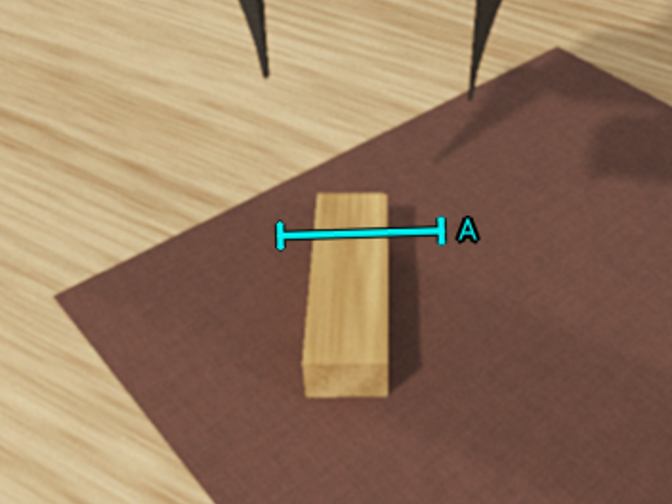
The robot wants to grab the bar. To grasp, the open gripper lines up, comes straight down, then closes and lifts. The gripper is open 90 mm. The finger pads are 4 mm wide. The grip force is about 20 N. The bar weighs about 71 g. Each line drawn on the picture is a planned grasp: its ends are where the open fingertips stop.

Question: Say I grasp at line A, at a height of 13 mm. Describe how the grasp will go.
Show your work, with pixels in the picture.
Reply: Open fingertips: (280, 235) and (441, 230)
Way in: clear.
The fingers overlap it by 12 mm from their tips.
Width at the pads: 39 mm
Once gripped, the pads press on it about 5° from head-on.
Weight: about 71 g
Center of mass: (349, 287), 41 mm horizontally from the middle of where it's gripped
The pads can hold that.
Answer: It's held firmly, and lifts cleanly.
